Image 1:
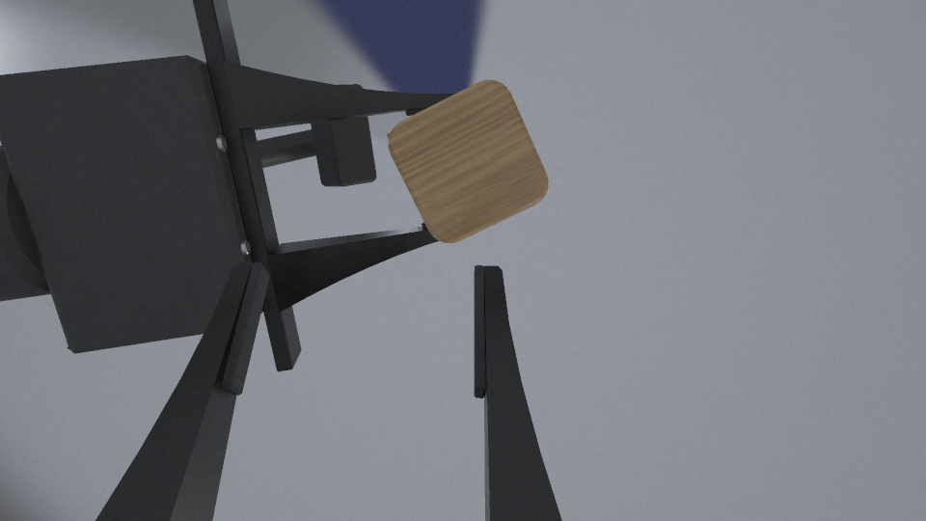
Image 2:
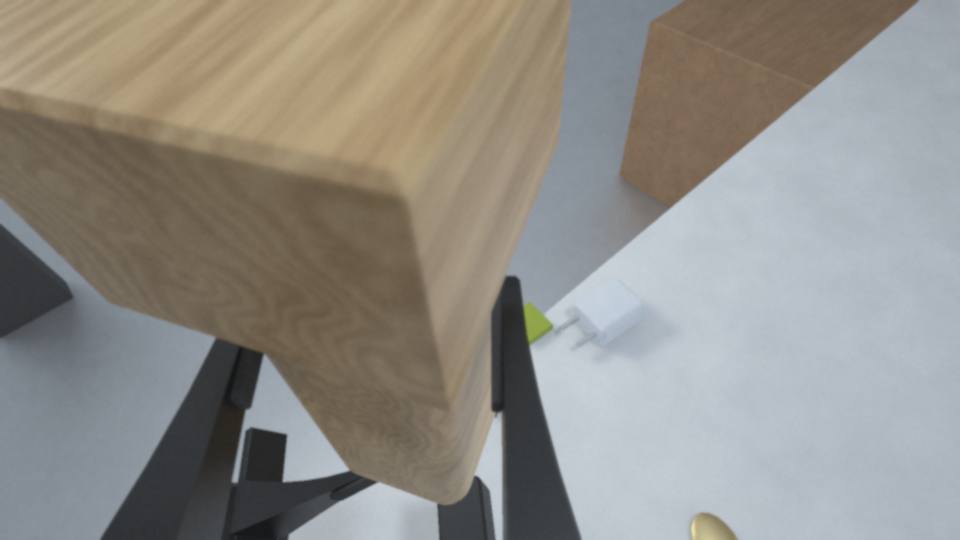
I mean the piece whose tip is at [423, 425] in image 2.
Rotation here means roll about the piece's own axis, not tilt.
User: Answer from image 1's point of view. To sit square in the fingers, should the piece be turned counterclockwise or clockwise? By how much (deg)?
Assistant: clockwise, 19°
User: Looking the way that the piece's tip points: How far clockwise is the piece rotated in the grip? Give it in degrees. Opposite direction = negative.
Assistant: 19
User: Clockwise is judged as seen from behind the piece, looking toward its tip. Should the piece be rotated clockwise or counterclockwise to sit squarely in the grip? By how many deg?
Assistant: counterclockwise, 19°
